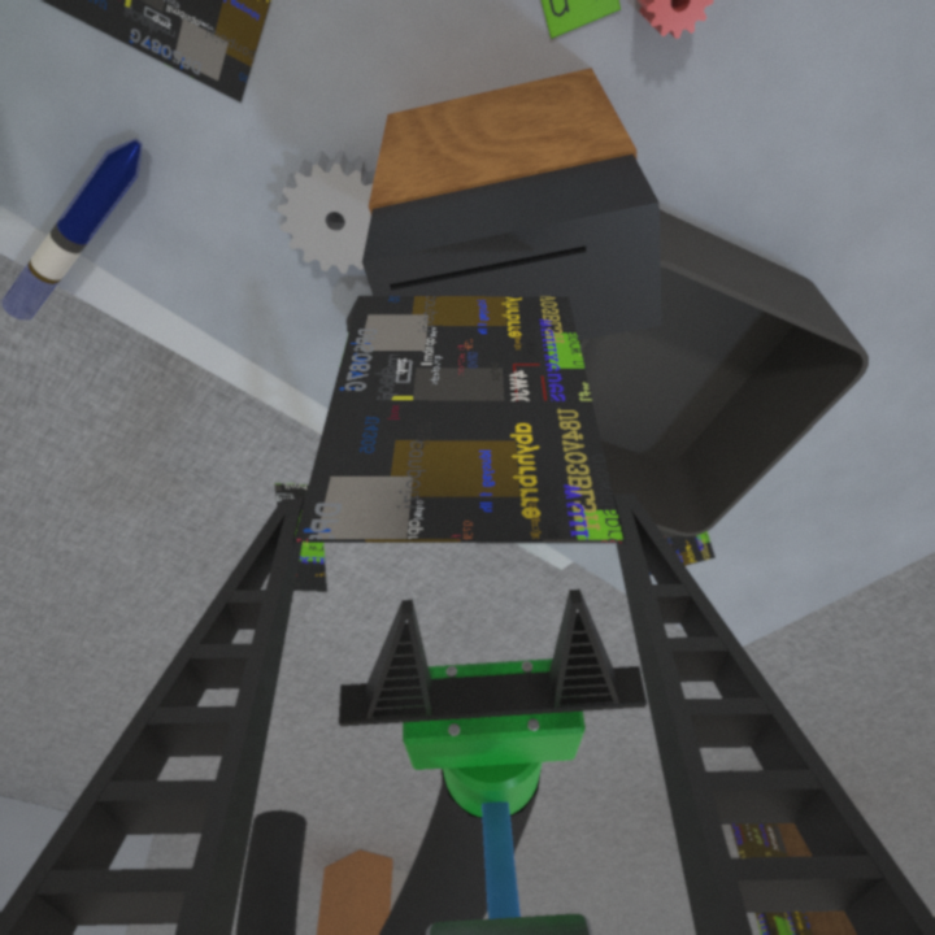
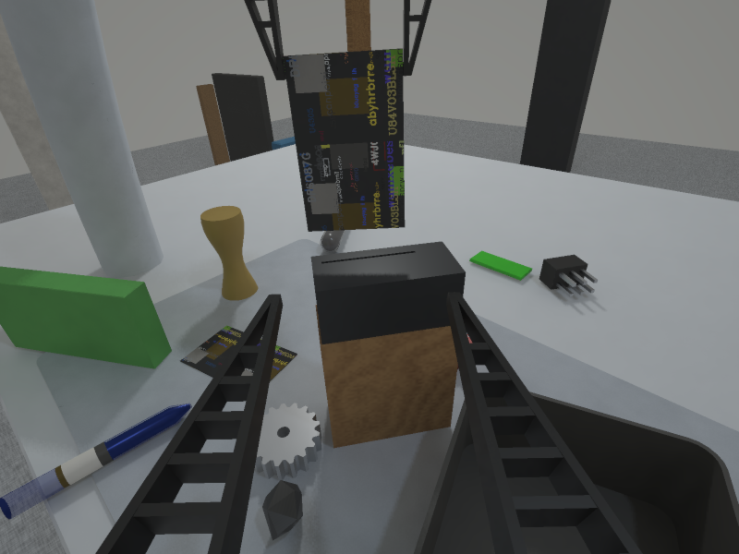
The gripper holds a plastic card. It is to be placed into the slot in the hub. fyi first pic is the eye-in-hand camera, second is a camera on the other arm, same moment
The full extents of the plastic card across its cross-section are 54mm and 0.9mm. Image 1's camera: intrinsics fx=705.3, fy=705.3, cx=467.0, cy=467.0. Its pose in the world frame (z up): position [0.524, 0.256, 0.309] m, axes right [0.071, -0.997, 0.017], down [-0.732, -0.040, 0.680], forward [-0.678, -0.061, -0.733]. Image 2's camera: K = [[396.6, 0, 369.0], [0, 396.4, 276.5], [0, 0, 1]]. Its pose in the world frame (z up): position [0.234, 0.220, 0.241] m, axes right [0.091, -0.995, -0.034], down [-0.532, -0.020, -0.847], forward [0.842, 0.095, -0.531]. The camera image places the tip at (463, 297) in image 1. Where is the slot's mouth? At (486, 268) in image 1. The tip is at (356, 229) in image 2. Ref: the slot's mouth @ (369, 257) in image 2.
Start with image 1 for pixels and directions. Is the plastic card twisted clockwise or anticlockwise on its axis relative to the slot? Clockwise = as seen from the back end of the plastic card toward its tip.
Clockwise
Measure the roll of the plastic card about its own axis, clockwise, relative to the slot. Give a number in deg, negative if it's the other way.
+12
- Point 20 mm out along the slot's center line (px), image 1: (489, 305)
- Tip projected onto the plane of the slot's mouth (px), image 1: (462, 265)
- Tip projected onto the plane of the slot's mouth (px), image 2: (357, 256)
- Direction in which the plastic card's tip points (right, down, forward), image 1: [0.01, -0.65, 0.76]
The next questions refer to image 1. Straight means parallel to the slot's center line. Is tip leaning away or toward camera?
away
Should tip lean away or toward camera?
toward
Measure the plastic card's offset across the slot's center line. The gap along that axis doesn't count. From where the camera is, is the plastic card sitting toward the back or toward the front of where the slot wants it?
front
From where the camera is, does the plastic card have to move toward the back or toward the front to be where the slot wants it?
back
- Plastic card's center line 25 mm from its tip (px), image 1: (462, 348)
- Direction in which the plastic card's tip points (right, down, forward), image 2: [0.06, 0.87, 0.50]
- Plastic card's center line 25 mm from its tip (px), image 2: (352, 185)
